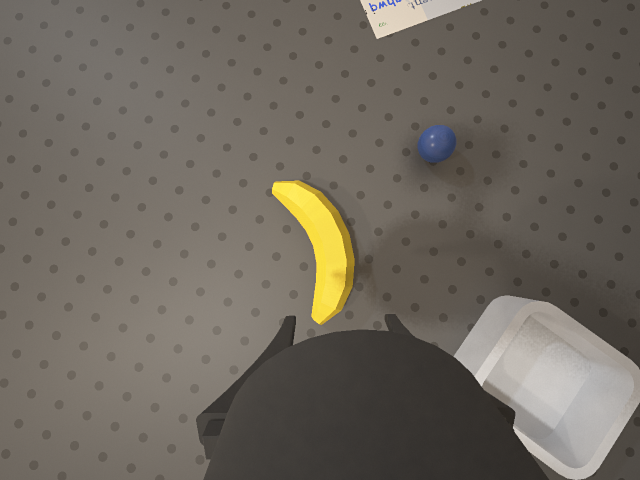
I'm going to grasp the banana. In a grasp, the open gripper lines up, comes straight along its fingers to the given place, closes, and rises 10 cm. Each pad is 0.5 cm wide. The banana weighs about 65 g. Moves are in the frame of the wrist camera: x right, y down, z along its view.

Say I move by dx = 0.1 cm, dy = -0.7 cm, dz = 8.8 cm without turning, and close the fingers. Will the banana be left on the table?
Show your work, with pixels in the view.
Open fingertips: (305, 282) and (361, 280)
Their height above the table: 0.8 cm
Way in: clear.
The fingers overlap it by 1.8 cm from their tips.
Width at the pads: 3.0 cm
Once gripped, the pads press on it about 5° from head-on.
Weight: about 65 g
Center of mass: (322, 243)
The pads can hold that.
Answer: No.
